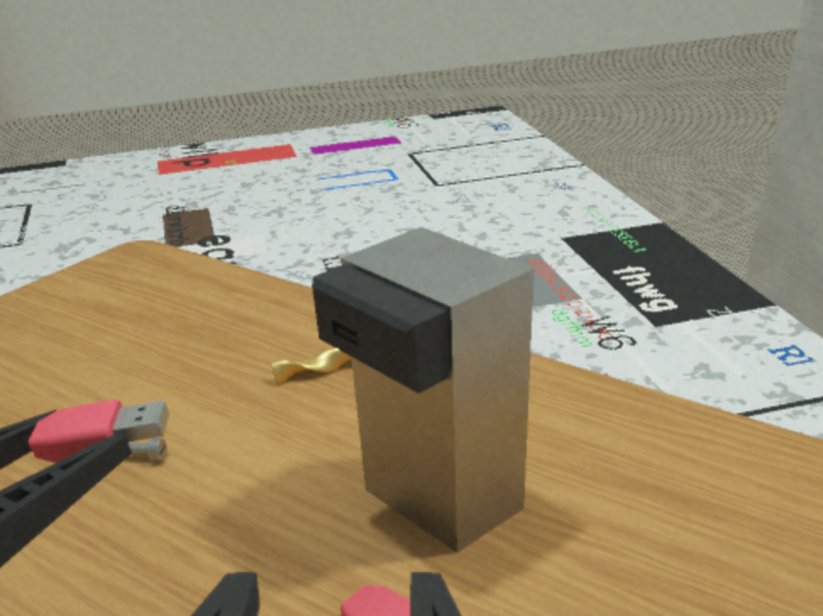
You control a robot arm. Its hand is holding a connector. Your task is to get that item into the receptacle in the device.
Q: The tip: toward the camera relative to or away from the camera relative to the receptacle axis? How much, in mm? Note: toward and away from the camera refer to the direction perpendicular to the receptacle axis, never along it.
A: Away, 0.5 mm

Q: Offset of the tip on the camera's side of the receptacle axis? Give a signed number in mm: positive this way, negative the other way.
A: -0.5

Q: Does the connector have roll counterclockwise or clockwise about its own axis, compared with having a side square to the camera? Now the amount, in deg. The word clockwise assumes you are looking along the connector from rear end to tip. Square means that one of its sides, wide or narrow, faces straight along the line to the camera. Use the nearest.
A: Clockwise, 26°

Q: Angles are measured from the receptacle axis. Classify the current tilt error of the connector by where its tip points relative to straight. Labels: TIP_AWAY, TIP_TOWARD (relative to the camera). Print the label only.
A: TIP_TOWARD

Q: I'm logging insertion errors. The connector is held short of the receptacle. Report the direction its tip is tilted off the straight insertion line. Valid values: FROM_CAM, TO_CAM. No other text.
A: TO_CAM

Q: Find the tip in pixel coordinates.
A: (164, 417)

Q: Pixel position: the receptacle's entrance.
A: (344, 333)

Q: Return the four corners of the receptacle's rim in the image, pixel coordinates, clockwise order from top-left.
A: (331, 318), (357, 332), (358, 347), (333, 333)

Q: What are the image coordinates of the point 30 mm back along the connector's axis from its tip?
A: (49, 437)

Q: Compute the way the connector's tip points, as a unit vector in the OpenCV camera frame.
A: [0.98, -0.18, 0.02]

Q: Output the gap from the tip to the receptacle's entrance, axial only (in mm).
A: 60.0 mm

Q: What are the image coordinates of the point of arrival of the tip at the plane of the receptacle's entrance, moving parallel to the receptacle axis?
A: (345, 336)

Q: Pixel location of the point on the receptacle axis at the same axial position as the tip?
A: (163, 413)

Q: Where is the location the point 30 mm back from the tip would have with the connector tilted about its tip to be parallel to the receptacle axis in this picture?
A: (54, 467)

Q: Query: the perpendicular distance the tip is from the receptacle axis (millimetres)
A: 1.2 mm
